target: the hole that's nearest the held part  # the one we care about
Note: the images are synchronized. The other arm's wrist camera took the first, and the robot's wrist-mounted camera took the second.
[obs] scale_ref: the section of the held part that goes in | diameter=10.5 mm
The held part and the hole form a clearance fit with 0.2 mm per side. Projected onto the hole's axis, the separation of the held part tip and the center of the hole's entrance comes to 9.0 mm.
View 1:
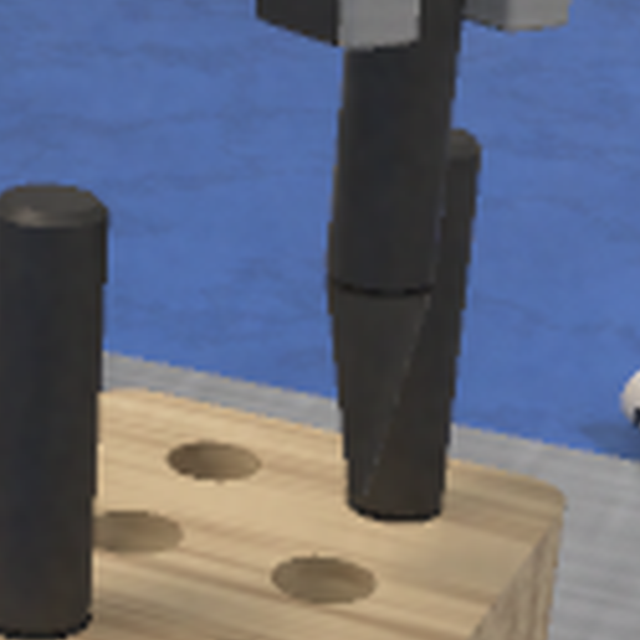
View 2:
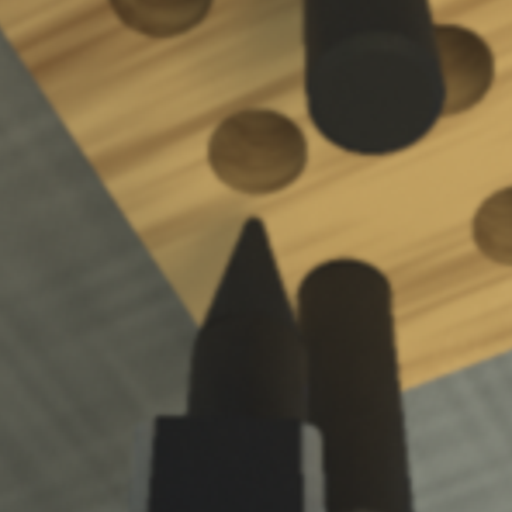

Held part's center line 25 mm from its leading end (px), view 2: [248, 374]
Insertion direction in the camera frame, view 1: [-0.08, 0.92, 0.39]
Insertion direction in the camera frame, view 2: [0.04, -0.54, 0.84]
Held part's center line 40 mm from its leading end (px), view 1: [397, 100]
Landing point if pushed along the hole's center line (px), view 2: [255, 178]
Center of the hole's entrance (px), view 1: [323, 579]

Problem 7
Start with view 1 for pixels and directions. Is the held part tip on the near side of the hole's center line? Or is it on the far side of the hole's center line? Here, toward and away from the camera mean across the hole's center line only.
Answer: Far side

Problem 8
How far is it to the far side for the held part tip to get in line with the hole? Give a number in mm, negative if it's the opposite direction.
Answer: -2
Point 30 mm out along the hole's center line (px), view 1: [349, 297]
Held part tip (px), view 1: [358, 491]

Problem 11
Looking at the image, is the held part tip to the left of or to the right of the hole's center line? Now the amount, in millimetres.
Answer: Right, 3 mm

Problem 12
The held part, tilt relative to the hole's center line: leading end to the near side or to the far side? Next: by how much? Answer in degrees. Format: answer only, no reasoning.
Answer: Far side, 1°

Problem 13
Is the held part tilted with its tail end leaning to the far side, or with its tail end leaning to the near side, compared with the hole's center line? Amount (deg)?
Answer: Near side, 1°
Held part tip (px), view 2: [254, 224]
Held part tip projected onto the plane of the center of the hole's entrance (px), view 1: [350, 573]
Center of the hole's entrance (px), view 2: [257, 152]

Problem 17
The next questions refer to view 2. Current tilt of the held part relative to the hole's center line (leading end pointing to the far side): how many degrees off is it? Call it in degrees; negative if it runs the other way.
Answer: 0
